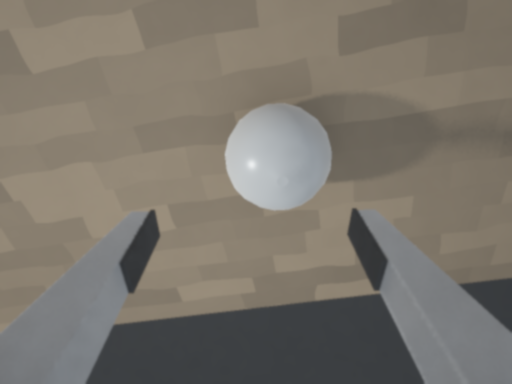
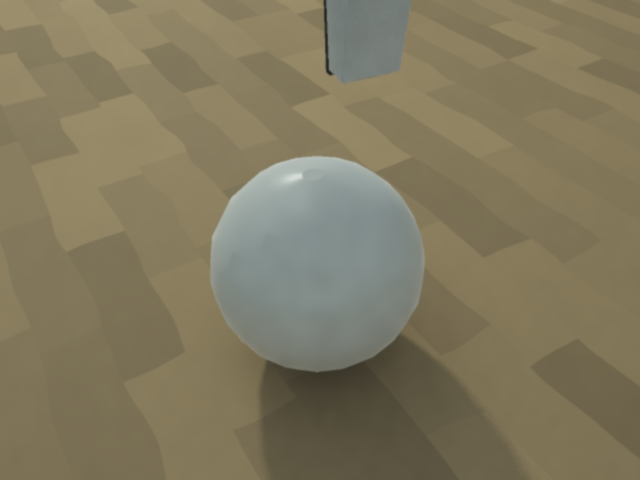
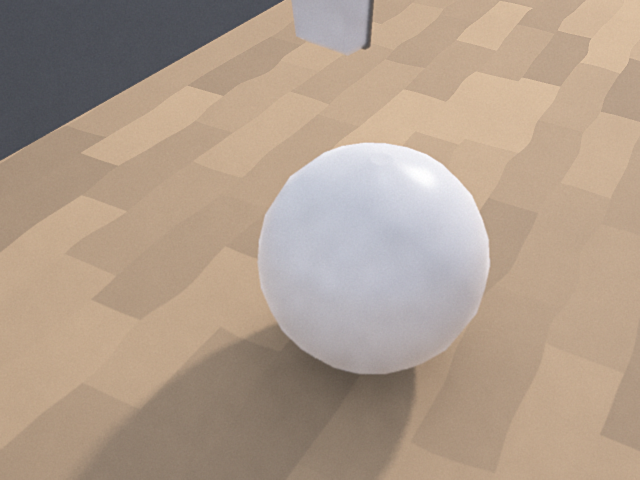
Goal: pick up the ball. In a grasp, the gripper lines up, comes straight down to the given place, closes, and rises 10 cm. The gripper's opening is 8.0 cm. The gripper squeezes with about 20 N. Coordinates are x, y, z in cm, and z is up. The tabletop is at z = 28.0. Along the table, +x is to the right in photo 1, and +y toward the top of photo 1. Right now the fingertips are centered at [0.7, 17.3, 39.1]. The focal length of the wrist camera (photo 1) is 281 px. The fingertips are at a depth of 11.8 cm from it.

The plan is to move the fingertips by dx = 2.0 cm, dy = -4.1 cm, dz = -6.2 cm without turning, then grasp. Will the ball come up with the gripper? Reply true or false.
false
